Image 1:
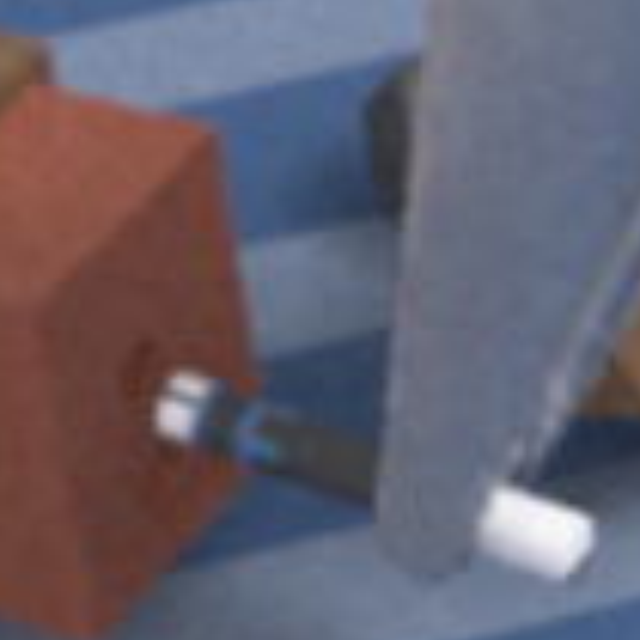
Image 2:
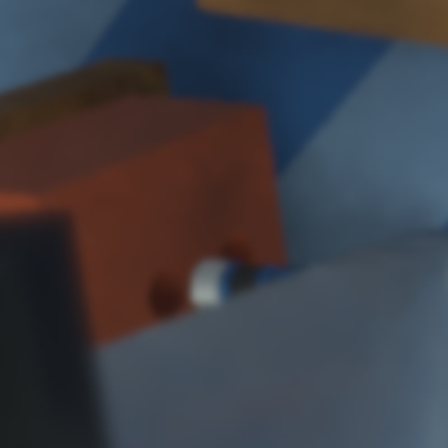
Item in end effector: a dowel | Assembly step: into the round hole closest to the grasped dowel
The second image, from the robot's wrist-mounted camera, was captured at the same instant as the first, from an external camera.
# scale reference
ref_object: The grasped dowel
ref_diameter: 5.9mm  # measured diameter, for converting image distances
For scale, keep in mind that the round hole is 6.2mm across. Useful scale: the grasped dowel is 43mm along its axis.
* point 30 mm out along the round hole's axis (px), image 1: [416, 445]
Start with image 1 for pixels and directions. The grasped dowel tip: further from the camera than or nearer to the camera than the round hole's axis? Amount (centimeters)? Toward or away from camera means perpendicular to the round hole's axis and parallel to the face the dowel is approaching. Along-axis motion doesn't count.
further, 0.25 cm
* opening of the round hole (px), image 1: [141, 370]
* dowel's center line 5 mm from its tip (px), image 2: [243, 288]
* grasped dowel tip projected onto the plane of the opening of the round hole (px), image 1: [148, 396]
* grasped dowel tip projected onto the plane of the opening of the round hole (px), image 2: [185, 282]
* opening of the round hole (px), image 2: [166, 294]
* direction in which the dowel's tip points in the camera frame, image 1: [-0.89, -0.23, 0.40]
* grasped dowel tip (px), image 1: [176, 404]
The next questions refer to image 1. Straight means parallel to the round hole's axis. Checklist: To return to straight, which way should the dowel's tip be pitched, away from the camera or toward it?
The tip should be pitched 4° away from the camera.
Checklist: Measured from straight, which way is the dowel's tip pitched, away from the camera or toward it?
The tip is pitched 4° toward the camera.
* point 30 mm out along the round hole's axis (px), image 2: [385, 323]
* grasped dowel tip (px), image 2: [206, 285]
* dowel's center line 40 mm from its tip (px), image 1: [552, 541]
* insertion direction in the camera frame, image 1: [-0.88, -0.14, 0.45]
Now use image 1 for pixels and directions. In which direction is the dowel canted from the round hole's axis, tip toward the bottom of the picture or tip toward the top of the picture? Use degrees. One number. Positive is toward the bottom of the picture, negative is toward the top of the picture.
-4
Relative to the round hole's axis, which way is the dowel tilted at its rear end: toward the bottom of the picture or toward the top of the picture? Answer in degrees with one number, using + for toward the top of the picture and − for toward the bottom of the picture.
-4
